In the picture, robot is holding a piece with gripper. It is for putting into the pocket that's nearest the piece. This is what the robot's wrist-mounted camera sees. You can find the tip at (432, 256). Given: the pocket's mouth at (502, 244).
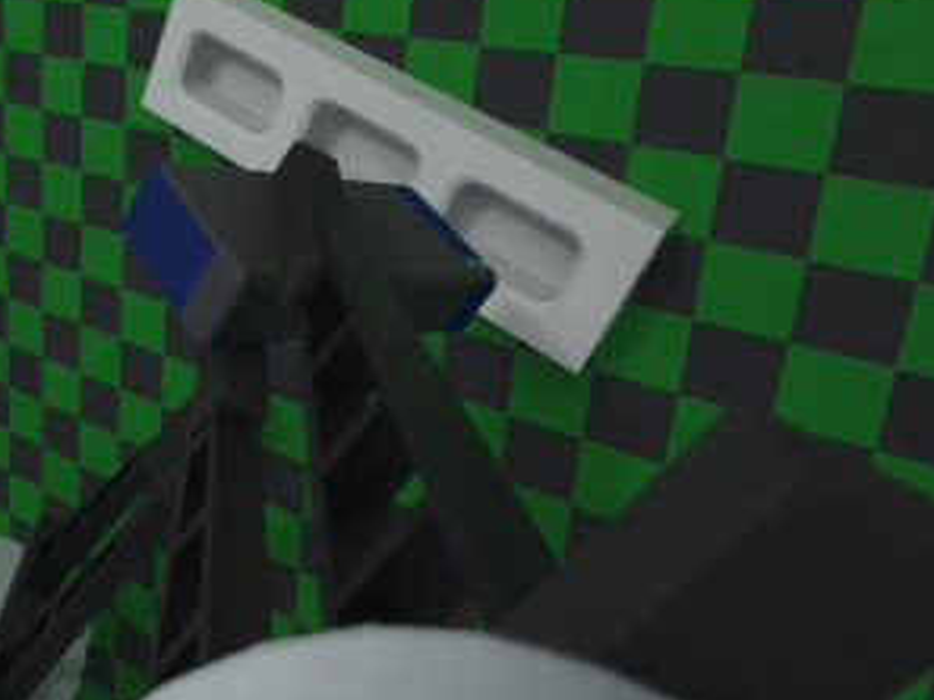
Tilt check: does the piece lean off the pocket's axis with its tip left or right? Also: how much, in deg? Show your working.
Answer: Tip at (432, 256)
50 mm back along its center line: (247, 251)
If it were straight, that would be at (306, 336)
The difference has a component of 72.2 px left
At about 5.52 px/mm, that's 72.2 / 5.52 = 13.1 mm
Its back end leans asin(13.1 / 50) = 15° that way, so its tip points right
Answer: right, 15°
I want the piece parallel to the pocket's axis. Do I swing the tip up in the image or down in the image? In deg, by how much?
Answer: up, 12°
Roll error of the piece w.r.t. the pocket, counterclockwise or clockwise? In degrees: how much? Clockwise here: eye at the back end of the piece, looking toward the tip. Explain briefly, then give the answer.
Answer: Across its tip, its midline runs from (414, 281) to (451, 231)
Matched to the pocket, that would run from (417, 283) to (448, 228)
So it's rolled about 8° clockwise
Answer: clockwise, 8°
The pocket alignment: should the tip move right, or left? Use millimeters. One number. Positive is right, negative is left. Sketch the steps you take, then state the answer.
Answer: Tip at (432, 256), pocket at (502, 244)
Gap along the axis ≈ 61.8 mm
Pushed straight in, it lands at (530, 194)
Its miss has a component of 23.8 px right
Scale that way ≈ 4.05 px/mm
Offset = 23.8 / 4.05 = 5.9 mm
Answer: -5.9
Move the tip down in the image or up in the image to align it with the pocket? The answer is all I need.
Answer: down
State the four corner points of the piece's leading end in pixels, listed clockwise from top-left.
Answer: (408, 186), (499, 279), (459, 330), (374, 236)
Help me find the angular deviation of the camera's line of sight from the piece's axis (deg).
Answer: 36°
